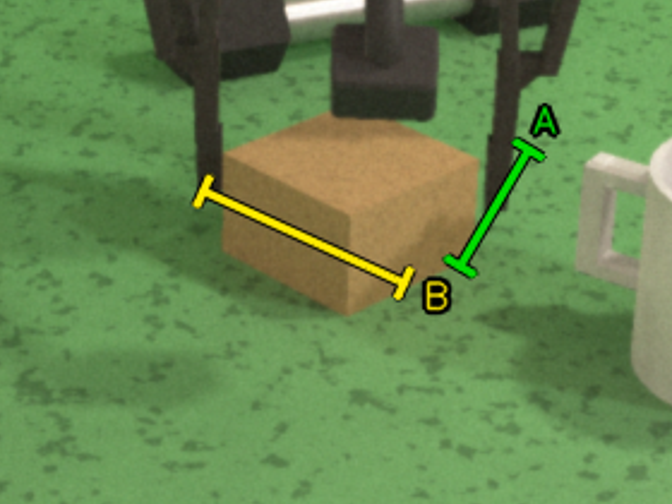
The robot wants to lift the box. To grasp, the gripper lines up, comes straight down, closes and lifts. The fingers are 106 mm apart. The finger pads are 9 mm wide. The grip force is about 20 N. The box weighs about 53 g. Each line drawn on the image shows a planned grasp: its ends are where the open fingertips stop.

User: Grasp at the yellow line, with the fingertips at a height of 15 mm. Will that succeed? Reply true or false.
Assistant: true
